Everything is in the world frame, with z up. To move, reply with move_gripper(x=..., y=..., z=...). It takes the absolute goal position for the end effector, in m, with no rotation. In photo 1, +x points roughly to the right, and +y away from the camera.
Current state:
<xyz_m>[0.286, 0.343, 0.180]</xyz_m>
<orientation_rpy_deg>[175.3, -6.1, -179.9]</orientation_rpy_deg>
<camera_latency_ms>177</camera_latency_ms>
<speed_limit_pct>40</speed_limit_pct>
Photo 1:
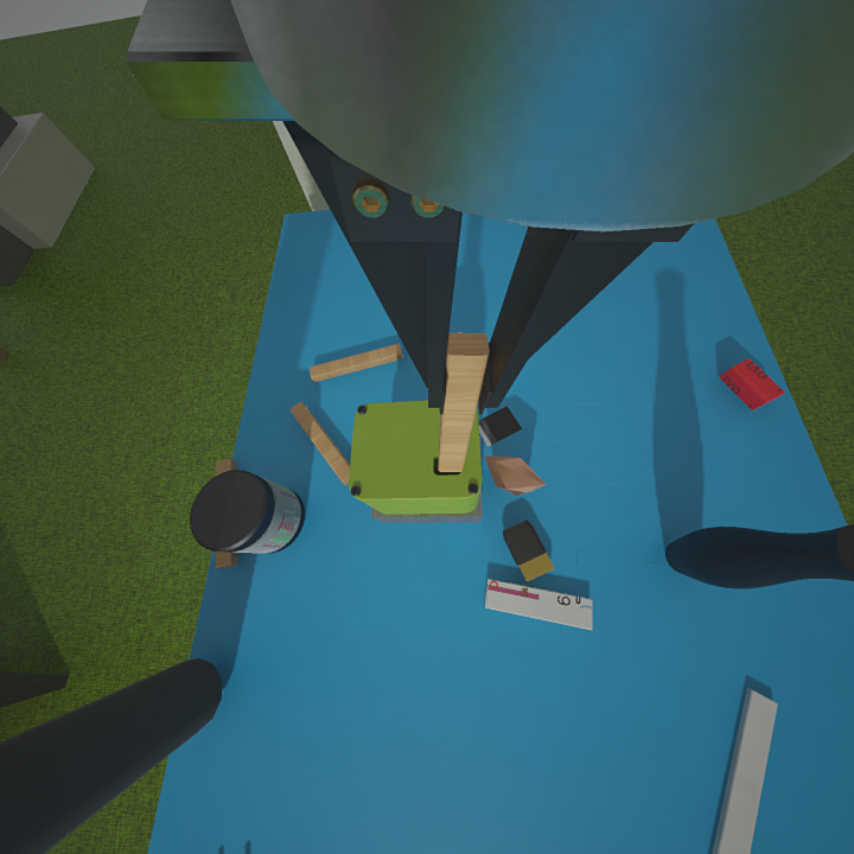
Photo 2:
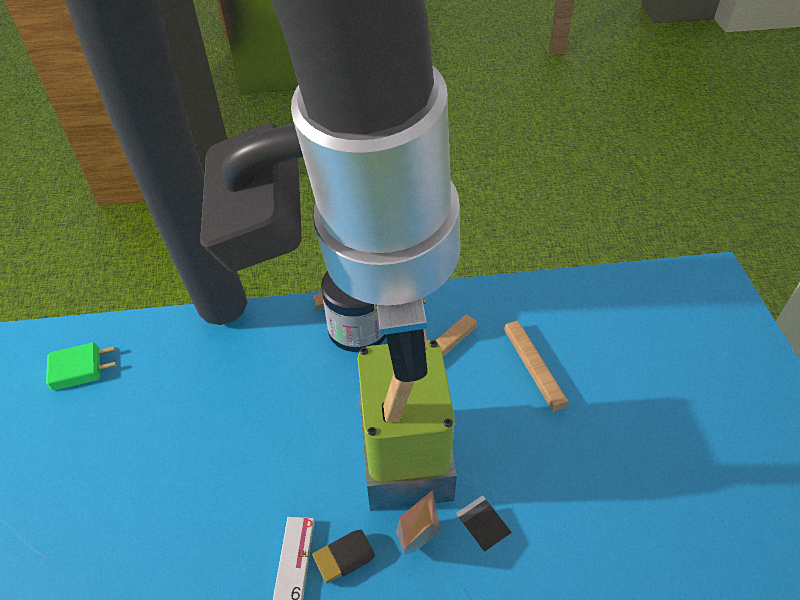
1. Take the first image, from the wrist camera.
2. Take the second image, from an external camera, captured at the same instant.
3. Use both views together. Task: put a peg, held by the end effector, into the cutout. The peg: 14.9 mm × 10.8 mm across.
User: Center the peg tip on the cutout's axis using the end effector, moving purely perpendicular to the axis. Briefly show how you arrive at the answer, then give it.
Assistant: Now at [0.286, 0.343, 0.180]
Move by [-0.002, 0.000, 0.000]
x: 0.286 - 0.002 = 0.284
y: 0.343 + 0.000 = 0.343
z: 0.180 + 0.000 = 0.180
So: move_gripper(x=0.284, y=0.343, z=0.180)
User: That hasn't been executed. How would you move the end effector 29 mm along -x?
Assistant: move_gripper(x=0.257, y=0.343, z=0.180)
